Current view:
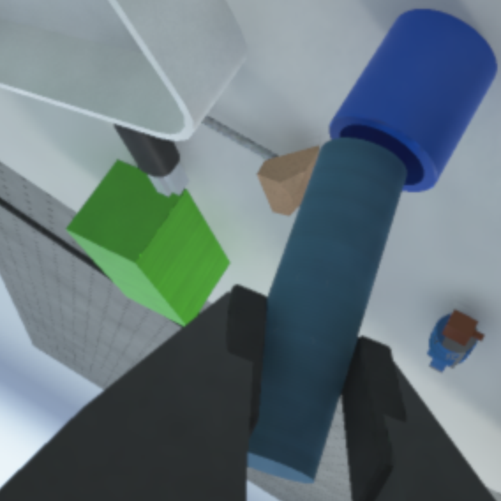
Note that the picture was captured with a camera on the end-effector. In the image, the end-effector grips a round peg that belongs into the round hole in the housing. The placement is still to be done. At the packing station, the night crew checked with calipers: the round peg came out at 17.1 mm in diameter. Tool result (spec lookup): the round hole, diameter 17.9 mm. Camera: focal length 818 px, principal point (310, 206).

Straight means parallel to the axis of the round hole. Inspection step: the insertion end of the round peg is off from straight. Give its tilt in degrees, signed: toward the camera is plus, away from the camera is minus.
-4°
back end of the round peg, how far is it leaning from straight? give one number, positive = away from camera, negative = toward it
-4°
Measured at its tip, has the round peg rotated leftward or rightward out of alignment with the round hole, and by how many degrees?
Leftward, 11°
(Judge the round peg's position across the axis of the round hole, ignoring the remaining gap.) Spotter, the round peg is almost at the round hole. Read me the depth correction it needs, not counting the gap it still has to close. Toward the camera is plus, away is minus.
+2.1 mm
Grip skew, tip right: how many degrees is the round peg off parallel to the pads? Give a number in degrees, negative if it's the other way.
0
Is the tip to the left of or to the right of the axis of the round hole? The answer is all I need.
Left
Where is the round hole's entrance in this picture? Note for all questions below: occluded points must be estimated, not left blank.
(381, 155)
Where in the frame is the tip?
(363, 163)
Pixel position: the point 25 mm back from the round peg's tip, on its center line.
(323, 281)
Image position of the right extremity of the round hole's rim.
(422, 180)
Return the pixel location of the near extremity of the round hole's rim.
(393, 136)
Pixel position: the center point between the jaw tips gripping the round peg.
(303, 336)
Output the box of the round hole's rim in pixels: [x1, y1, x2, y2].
[339, 124, 424, 185]
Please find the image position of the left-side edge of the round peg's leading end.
(321, 147)
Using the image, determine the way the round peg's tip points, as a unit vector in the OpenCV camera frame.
[0.30, -0.86, 0.42]
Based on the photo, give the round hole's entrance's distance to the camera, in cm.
15.5 cm
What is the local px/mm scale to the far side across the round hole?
2.4
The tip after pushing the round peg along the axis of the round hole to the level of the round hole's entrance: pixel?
(368, 154)
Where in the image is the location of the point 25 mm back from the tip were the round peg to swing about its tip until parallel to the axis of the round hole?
(297, 272)
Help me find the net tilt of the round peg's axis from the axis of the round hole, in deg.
12
